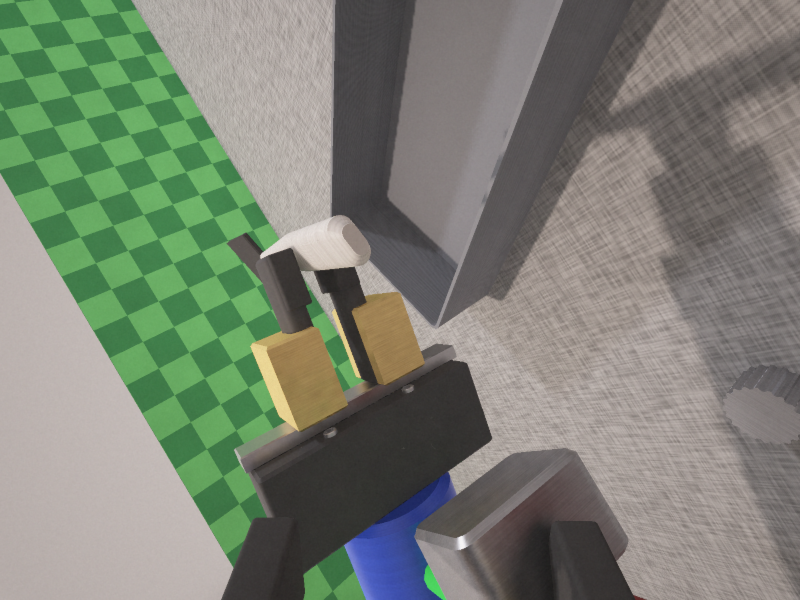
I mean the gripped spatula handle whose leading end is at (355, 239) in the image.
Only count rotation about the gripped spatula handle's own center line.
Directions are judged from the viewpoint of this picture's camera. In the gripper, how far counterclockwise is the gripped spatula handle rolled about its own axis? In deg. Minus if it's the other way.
21

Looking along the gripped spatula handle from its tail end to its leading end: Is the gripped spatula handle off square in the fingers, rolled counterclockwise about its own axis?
no

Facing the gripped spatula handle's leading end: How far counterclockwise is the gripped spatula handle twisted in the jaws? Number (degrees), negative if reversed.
21
